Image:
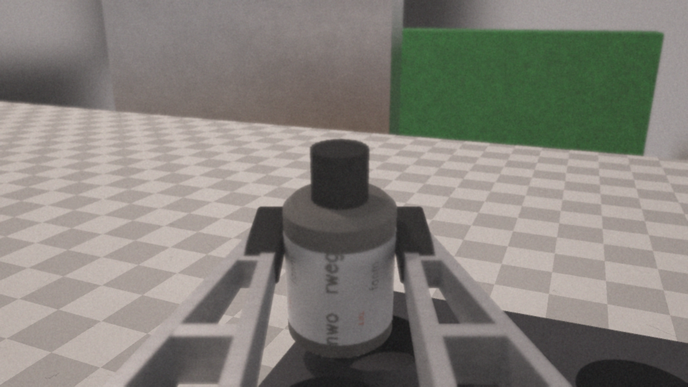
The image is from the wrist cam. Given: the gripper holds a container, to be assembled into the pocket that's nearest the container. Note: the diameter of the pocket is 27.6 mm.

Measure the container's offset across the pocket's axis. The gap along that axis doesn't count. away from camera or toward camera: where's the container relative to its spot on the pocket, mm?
toward camera, 4.3 mm

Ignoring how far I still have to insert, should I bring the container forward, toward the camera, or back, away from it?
I should bring it back.

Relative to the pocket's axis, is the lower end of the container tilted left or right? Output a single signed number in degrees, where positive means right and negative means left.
0

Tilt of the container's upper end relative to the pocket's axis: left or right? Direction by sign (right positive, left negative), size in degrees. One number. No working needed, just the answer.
0

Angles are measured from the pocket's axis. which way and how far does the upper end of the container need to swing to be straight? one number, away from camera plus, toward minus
+6°

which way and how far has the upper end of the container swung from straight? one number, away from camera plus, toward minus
-6°

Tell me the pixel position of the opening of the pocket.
(374, 339)

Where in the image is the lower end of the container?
(340, 329)

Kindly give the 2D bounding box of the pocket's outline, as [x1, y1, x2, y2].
[322, 312, 426, 371]

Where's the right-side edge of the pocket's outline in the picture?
(426, 340)

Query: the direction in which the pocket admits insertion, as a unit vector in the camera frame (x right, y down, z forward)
[0.00, 0.95, 0.31]

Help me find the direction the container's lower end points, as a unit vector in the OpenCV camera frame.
[0.00, 0.92, 0.40]

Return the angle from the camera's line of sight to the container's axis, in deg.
53°

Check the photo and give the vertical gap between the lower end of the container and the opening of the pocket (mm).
5.6 mm

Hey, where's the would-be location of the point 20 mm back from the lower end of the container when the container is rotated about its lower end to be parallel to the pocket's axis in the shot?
(340, 257)

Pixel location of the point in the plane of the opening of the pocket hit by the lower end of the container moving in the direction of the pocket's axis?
(340, 348)
